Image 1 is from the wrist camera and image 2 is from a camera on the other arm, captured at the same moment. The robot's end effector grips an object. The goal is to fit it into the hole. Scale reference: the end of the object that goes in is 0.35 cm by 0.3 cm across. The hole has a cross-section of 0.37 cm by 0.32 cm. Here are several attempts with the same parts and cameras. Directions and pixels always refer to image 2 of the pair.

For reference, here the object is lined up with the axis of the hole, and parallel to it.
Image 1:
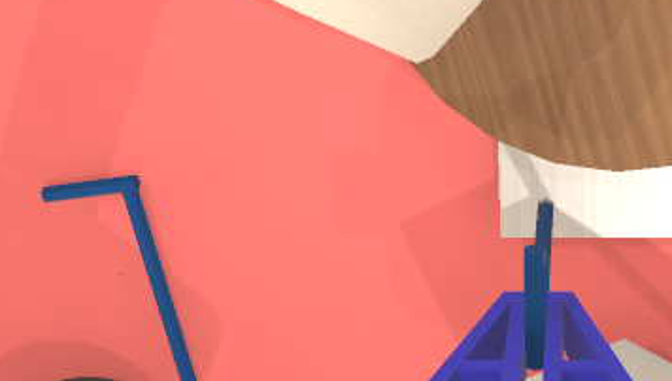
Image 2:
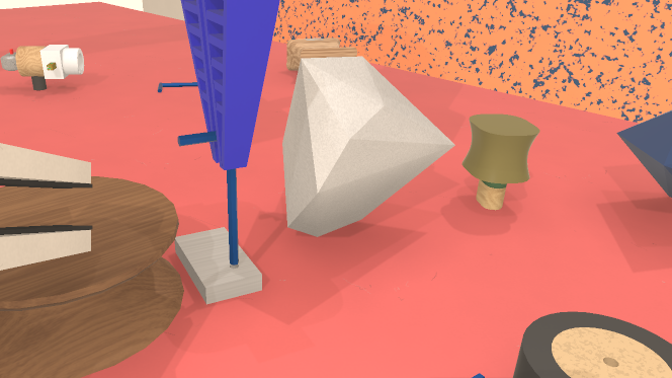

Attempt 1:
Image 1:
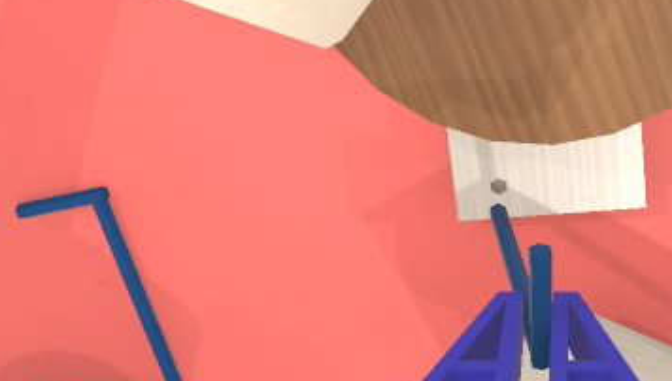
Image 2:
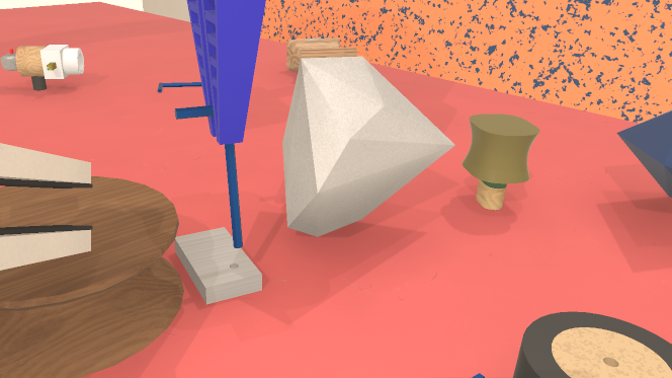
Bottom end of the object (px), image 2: (238, 247)
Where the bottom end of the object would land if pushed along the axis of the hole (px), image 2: (238, 264)
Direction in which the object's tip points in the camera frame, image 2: [0.06, 0.96, 0.26]
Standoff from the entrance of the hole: 7 mm

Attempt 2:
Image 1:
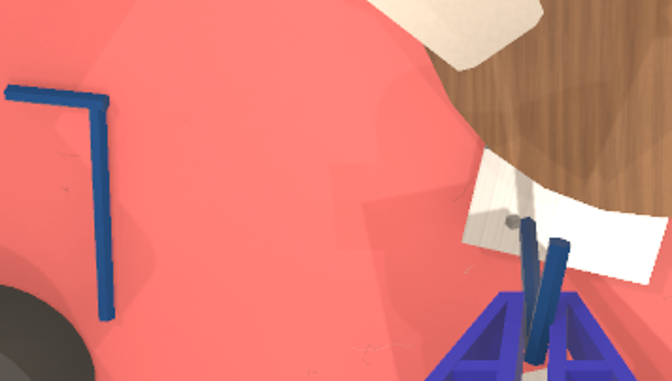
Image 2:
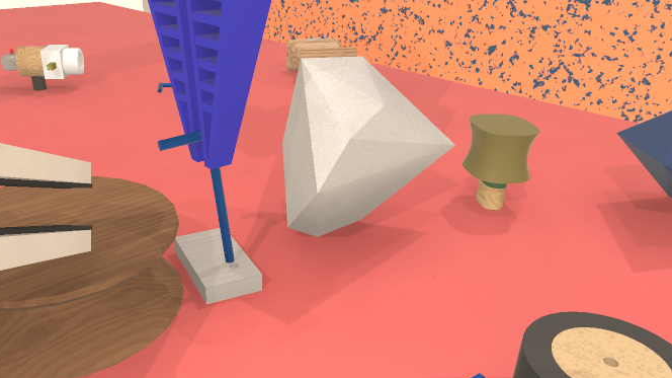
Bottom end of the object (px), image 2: (230, 261)
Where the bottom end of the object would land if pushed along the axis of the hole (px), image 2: (230, 262)
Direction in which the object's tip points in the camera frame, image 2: [0.10, 0.90, 0.43]
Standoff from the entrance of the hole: 1 mm

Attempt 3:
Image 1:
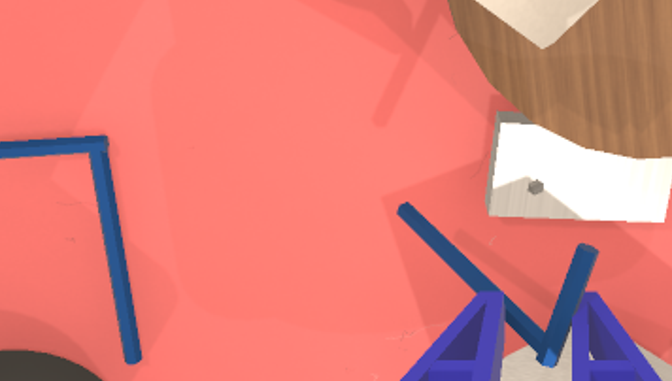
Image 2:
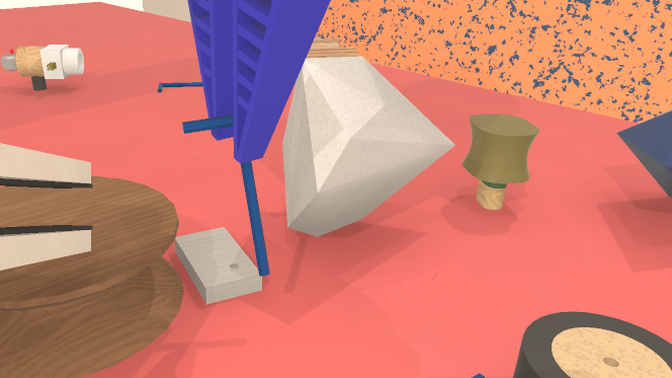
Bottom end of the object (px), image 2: (264, 275)
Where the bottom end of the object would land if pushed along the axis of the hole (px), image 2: (264, 307)
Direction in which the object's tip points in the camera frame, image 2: [0.16, 0.98, 0.08]
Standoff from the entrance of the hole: 12 mm

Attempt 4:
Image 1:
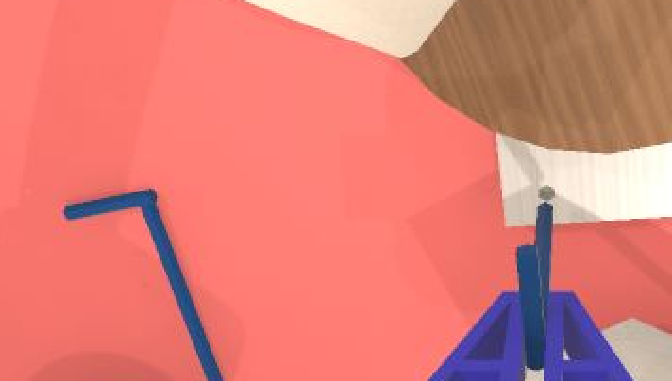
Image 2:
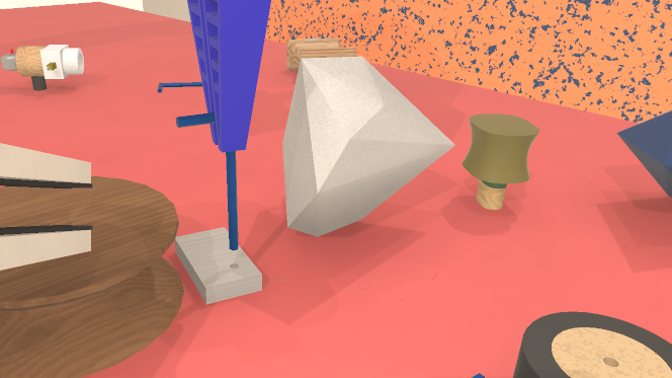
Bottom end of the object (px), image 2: (233, 248)
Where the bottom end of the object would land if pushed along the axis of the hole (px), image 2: (234, 266)
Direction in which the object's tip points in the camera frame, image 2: [-0.01, 0.90, 0.44]
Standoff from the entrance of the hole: 7 mm
